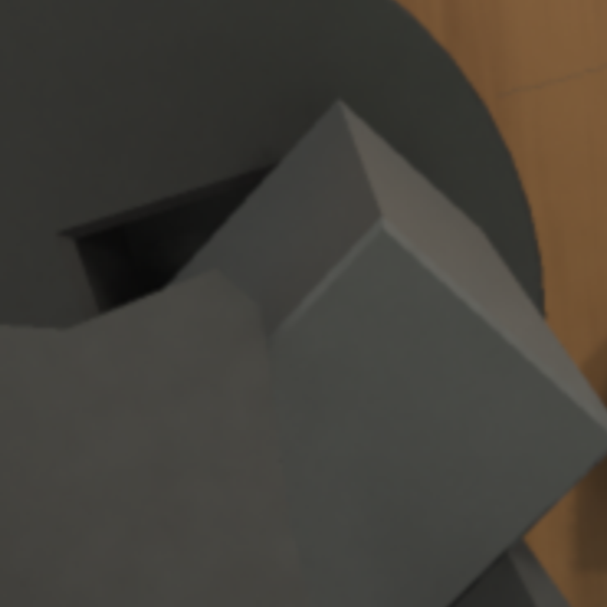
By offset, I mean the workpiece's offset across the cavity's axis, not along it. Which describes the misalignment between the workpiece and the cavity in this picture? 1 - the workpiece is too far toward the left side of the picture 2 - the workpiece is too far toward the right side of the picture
2

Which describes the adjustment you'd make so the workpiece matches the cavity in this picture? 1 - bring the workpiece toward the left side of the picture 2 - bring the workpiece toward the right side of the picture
1

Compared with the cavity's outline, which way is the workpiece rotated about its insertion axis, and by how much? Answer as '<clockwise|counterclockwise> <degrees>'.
counterclockwise 30

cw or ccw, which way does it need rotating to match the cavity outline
cw

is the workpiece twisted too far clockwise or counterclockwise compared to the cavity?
counterclockwise

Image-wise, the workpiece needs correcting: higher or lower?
Lower

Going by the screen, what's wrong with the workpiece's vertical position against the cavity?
It's high

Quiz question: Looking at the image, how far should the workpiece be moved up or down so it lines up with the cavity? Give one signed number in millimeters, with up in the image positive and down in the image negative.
-6.1 mm
